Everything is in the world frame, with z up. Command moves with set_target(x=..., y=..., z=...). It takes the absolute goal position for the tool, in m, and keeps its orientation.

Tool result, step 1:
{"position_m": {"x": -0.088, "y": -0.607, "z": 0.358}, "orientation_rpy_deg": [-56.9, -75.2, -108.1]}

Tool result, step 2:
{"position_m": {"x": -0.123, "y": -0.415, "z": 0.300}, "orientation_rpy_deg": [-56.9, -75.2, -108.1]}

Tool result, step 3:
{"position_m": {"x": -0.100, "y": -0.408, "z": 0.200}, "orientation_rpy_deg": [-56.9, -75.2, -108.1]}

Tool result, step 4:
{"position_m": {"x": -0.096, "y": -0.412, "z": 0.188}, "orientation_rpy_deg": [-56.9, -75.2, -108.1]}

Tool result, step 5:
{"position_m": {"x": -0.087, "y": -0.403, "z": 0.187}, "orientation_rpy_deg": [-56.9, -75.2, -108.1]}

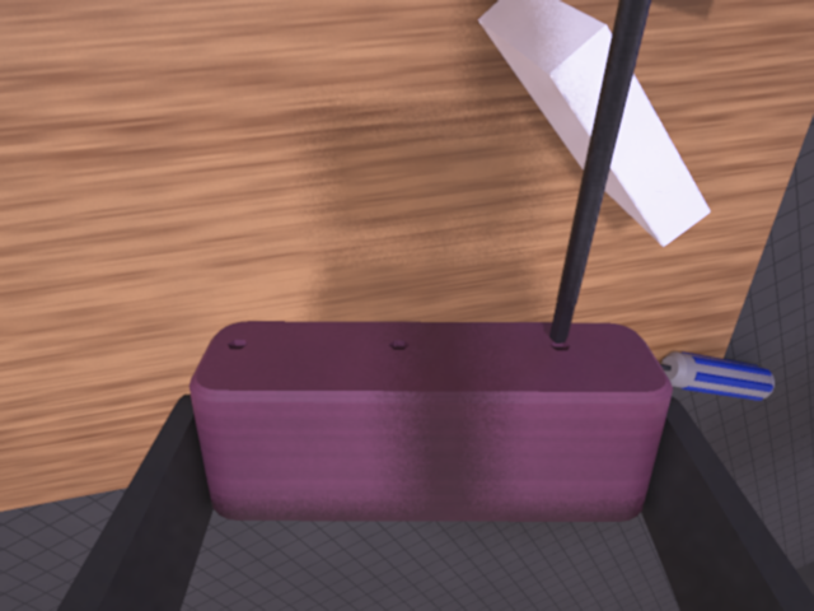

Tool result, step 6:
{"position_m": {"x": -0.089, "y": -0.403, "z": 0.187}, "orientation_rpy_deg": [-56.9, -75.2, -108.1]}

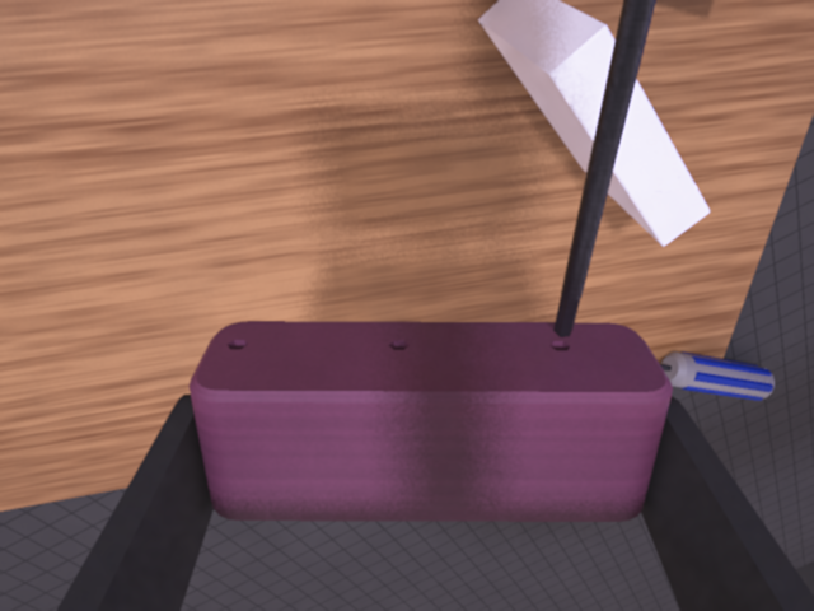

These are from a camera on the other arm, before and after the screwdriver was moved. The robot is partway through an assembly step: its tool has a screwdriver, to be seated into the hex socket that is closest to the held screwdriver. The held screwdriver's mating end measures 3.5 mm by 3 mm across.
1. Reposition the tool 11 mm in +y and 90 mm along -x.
set_target(x=-0.179, y=-0.392, z=0.187)

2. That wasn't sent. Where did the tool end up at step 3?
{"x": -0.100, "y": -0.408, "z": 0.200}

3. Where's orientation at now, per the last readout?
[-56.9, -75.2, -108.1]

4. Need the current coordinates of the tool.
{"x": -0.089, "y": -0.403, "z": 0.187}
